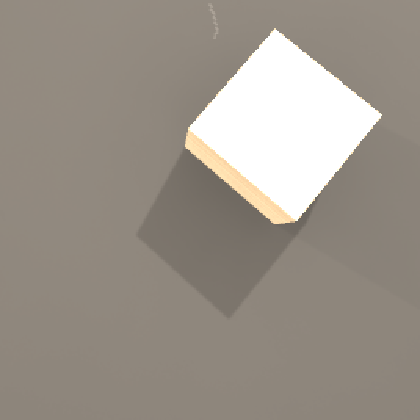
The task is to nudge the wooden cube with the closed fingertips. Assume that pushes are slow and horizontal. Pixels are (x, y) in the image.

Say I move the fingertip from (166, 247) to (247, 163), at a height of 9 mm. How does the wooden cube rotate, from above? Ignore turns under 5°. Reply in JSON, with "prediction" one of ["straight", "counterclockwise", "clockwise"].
{"prediction": "straight"}
